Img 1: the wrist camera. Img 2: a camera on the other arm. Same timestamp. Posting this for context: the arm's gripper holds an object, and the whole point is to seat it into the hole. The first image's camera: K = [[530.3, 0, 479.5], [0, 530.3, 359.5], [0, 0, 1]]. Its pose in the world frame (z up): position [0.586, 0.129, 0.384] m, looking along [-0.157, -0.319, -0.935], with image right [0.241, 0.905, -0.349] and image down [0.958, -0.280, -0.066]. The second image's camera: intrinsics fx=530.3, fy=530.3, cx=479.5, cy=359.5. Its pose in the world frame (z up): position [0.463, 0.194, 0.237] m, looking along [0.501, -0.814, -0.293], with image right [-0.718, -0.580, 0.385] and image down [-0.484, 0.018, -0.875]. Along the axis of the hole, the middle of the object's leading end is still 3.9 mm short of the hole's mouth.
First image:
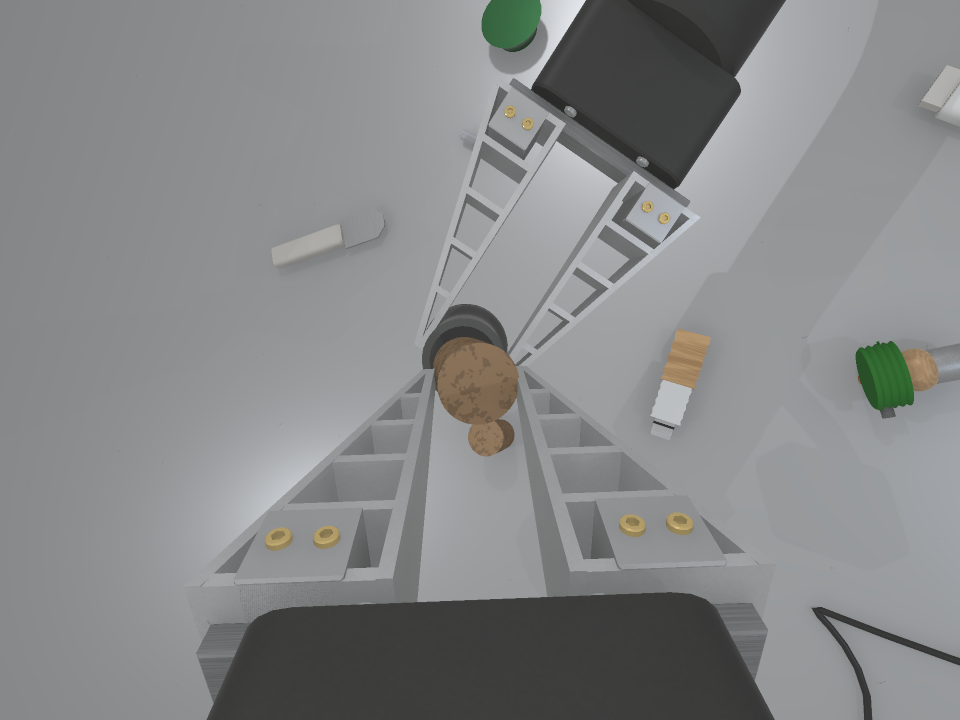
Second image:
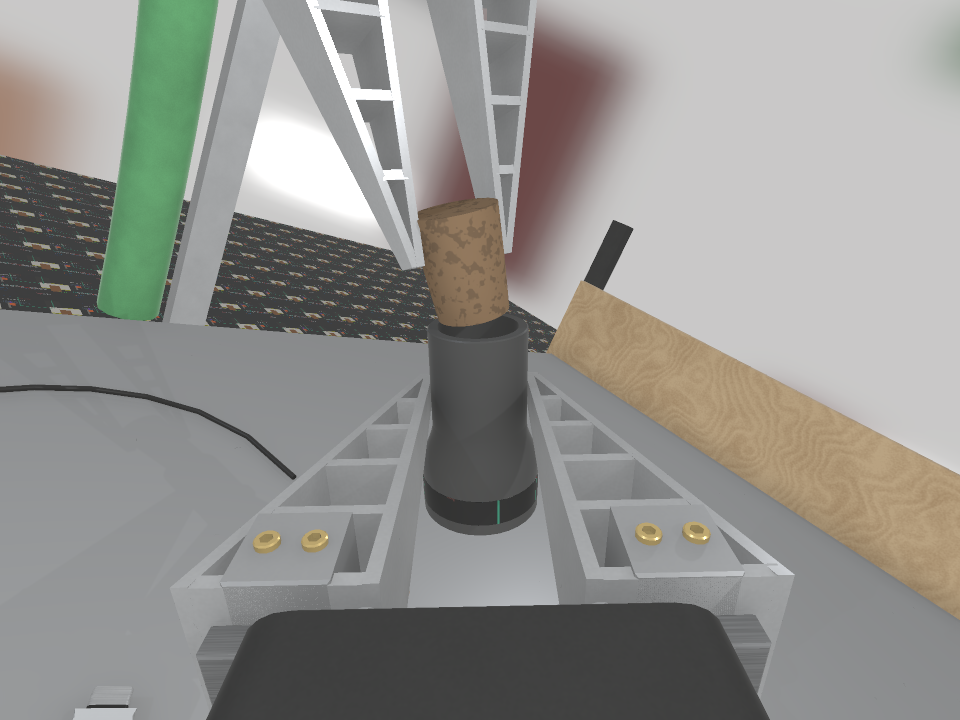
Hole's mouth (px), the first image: (463, 359)
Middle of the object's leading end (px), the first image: (463, 367)
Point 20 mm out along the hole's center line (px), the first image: (462, 367)
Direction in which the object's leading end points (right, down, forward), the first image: [-0.18, -0.16, 0.97]
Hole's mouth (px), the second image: (477, 325)
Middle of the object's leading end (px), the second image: (473, 311)
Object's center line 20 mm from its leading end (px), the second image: (461, 250)
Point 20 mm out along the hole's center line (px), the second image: (476, 262)
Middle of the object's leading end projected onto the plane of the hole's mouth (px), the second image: (473, 323)
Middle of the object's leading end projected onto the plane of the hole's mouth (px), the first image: (463, 365)
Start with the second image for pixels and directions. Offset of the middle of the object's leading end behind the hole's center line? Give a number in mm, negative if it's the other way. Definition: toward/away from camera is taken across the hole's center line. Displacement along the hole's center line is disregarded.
2
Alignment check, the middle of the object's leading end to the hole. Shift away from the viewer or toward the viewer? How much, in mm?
2 mm toward
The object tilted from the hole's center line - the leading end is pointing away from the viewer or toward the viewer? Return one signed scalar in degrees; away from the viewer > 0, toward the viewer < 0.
4
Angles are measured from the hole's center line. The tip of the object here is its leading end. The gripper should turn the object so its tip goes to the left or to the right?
So the tip goes to the left.
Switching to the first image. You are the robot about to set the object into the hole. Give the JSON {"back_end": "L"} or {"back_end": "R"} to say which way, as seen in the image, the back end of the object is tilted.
{"back_end": "R"}
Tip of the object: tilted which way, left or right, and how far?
10° to the left
